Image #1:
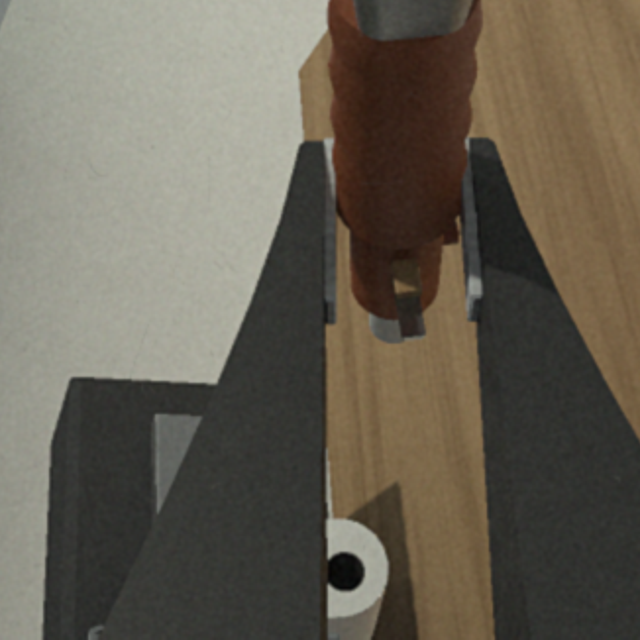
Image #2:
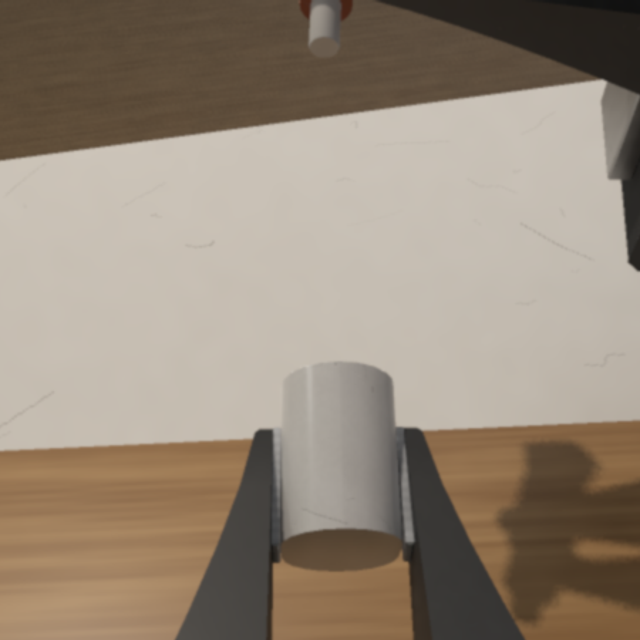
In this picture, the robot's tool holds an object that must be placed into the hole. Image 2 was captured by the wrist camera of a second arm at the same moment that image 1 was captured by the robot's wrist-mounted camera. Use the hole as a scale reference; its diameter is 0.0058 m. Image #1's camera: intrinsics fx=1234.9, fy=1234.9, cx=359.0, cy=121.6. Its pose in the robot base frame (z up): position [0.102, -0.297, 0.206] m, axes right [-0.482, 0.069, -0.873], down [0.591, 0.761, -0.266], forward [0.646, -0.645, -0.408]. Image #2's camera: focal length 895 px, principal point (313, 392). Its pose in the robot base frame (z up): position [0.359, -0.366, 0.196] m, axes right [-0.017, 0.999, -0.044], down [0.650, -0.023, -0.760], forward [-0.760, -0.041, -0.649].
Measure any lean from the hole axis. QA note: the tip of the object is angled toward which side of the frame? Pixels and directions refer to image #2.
Left

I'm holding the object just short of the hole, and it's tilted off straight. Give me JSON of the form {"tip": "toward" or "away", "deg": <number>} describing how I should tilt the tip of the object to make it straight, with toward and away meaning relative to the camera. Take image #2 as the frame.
{"tip": "toward", "deg": 5}

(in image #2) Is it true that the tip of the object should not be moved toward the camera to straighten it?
No

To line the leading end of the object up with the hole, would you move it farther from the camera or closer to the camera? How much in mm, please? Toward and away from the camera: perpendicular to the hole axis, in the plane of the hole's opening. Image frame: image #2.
closer, 0.3 mm

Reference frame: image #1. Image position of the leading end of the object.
(393, 323)

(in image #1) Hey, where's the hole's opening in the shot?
(344, 571)

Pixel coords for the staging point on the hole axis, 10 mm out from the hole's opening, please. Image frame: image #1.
(350, 545)

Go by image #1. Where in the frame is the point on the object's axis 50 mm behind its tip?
(404, 20)

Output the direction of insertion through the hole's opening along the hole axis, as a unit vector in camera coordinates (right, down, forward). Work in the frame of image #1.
[-0.08, 0.66, 0.75]

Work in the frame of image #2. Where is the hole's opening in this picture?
(342, 404)

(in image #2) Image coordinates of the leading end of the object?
(324, 47)

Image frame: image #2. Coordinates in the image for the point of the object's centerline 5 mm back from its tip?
(325, 24)

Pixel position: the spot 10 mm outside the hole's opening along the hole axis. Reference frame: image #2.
(340, 342)

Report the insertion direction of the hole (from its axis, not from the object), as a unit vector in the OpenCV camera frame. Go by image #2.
[0.01, 0.90, -0.43]

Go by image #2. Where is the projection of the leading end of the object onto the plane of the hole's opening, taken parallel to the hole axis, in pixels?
(332, 405)

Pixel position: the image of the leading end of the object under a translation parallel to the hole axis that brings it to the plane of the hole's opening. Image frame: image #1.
(345, 562)
